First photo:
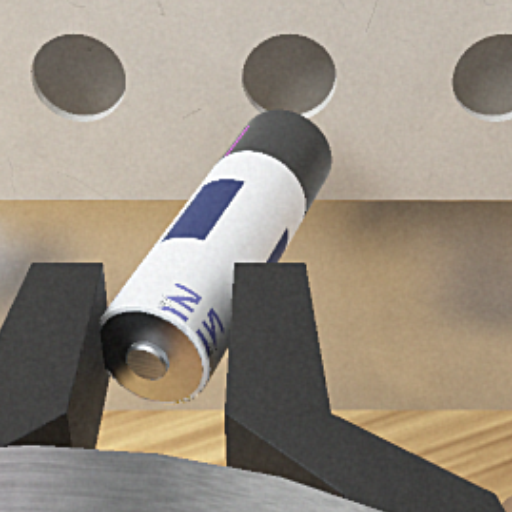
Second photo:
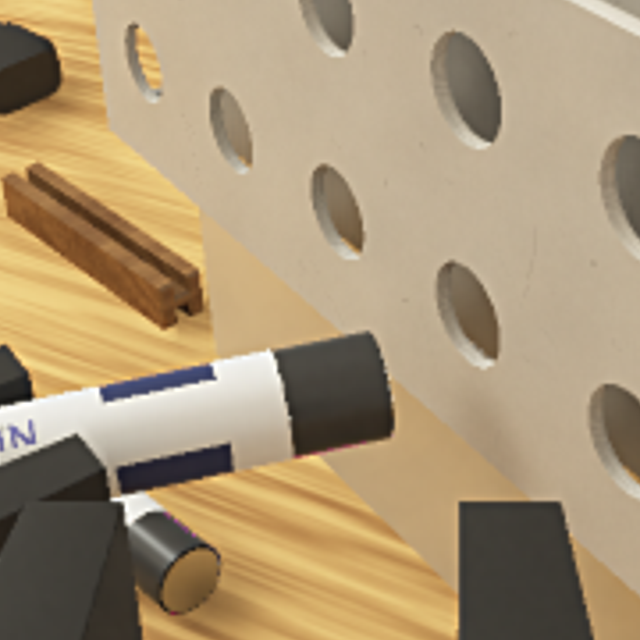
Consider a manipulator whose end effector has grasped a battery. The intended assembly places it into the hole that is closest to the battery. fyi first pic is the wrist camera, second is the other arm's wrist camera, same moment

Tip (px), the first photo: [286, 152]
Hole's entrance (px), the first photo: [289, 78]
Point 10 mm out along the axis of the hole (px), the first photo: [289, 106]
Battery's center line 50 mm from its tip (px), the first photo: [149, 357]
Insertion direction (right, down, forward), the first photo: [0.00, -0.56, 0.83]
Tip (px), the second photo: [381, 384]
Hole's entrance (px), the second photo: [467, 314]
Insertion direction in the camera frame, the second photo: [0.82, -0.38, 0.42]
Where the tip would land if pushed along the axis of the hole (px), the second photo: [465, 349]
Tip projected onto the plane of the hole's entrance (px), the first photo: [286, 113]
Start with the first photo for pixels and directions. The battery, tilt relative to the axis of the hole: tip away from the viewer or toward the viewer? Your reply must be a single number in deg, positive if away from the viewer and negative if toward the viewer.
-1
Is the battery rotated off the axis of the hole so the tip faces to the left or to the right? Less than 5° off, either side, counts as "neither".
Right
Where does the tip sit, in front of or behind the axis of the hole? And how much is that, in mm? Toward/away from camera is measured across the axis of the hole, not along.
Behind, 6 mm
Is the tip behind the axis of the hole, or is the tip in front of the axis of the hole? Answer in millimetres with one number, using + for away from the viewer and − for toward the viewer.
6
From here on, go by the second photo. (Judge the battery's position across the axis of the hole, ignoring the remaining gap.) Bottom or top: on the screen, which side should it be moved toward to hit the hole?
top
